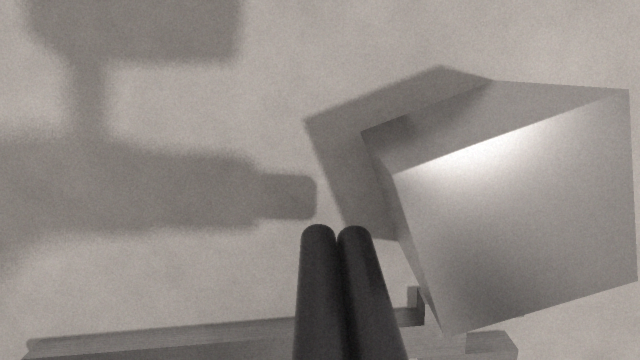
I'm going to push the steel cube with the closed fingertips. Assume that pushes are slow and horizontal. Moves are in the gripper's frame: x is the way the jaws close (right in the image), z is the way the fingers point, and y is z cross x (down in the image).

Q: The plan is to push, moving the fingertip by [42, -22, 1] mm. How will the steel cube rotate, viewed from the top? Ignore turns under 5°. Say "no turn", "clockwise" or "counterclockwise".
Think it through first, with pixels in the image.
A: The push goes from [334, 251] to [468, 197].
In the image, it goes mostly right.
The center of mass is at [473, 192]. Projected to the push's height, it's at [489, 204].
The push's line passes above the center of mass.
Pushing right, above the center of mass, turns it clockwise.
Answer: clockwise

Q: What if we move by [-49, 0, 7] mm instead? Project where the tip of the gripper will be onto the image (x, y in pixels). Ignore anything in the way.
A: [198, 234]

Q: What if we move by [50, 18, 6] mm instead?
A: [460, 285]
